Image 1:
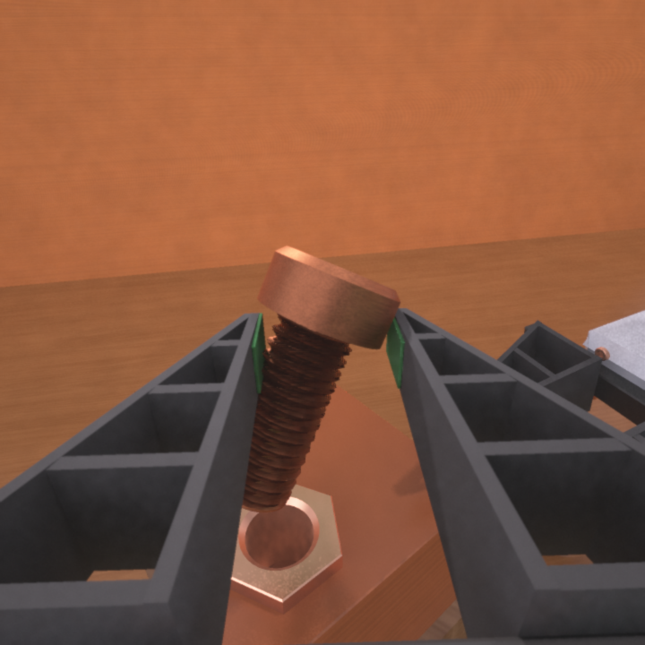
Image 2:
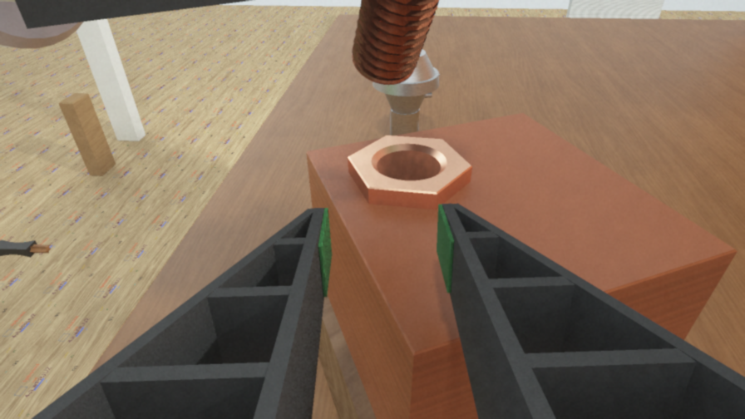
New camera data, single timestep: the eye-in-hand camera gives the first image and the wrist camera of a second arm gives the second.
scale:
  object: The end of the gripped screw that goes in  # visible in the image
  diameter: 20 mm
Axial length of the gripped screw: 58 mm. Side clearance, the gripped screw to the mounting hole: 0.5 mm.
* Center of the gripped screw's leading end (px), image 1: [250, 487]
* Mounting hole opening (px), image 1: [279, 530]
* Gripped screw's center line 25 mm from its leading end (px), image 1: [288, 397]
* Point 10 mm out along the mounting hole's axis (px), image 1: [276, 508]
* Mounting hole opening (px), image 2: [408, 160]
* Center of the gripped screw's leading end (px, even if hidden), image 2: [383, 60]
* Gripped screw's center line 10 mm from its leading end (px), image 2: [390, 34]
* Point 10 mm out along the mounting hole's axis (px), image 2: [410, 132]
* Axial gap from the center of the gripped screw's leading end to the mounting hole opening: 30.4 mm
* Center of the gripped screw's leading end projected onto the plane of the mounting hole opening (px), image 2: [383, 151]
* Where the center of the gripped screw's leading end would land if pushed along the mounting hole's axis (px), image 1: [262, 562]
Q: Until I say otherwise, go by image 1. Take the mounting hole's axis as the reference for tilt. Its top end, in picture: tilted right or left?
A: right
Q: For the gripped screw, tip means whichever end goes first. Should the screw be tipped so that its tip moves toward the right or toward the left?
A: Its tip should move toward the right.
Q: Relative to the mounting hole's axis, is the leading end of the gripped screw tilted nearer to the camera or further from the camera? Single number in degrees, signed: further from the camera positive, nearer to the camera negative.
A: -14
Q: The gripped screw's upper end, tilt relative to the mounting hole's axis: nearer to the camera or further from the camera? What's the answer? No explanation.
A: Further
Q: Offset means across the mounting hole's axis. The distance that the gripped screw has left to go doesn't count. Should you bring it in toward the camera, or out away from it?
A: Out away from it
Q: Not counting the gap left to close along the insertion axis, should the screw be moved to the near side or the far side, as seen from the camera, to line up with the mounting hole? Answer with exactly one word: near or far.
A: far
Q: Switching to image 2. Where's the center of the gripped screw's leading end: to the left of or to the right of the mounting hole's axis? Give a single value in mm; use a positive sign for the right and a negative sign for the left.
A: -8.6
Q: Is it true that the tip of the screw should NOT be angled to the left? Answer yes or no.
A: yes
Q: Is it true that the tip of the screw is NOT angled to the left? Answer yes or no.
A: no
